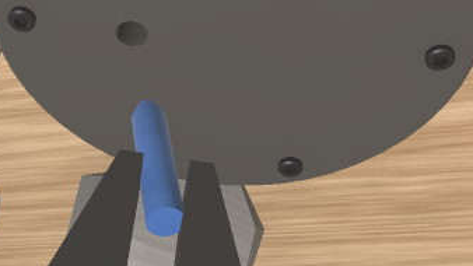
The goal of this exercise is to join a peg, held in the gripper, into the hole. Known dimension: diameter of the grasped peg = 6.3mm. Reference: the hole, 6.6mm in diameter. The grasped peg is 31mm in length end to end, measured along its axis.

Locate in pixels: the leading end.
[146, 106]
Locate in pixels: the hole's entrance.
[132, 34]
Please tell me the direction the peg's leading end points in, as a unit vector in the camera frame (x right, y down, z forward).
[-0.10, -0.64, 0.76]
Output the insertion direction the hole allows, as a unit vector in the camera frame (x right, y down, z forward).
[0.13, -0.77, 0.63]
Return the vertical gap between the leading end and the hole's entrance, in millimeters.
20
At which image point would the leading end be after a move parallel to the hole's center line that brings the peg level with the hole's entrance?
[159, 35]
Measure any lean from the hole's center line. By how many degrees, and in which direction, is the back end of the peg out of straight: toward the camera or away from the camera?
12.5°, toward the camera
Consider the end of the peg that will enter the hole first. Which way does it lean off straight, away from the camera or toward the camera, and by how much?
Away from the camera, 12.5°
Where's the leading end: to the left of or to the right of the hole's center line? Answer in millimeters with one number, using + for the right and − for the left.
5
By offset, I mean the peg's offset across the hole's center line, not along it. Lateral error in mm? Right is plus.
5 mm
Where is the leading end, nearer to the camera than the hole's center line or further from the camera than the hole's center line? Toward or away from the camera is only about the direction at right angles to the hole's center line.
nearer
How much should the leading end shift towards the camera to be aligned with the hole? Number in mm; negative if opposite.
-1
